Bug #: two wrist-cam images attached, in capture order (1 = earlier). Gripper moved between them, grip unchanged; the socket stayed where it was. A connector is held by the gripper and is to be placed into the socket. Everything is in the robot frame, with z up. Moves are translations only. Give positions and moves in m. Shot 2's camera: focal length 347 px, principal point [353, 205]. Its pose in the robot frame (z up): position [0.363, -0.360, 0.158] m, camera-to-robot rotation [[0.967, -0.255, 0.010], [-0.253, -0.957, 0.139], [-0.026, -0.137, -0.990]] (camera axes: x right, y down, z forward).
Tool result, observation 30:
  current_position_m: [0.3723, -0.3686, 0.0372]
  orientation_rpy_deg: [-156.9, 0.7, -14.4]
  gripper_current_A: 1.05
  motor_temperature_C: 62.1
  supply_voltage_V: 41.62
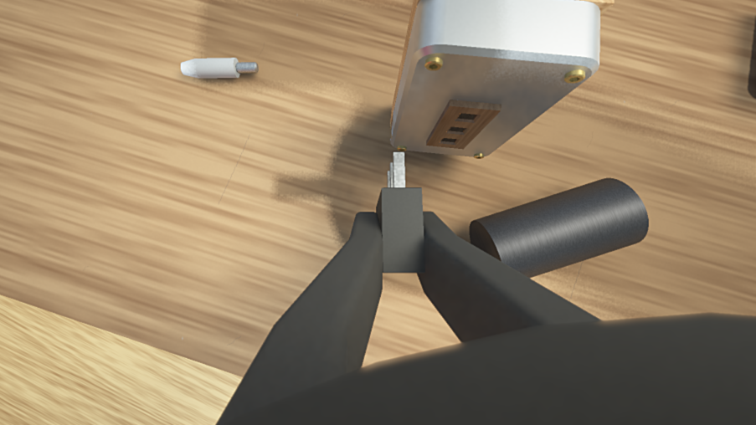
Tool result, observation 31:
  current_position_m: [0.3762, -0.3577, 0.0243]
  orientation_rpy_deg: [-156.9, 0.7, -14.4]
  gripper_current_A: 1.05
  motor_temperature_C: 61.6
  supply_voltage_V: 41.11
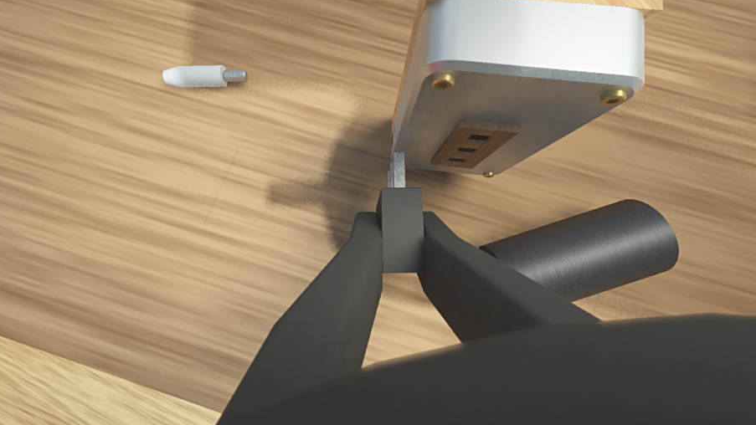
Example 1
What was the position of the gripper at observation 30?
[0.3723, -0.3686, 0.0372]
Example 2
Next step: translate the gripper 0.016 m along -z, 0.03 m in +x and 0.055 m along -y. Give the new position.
[0.4062, -0.4127, 0.0083]
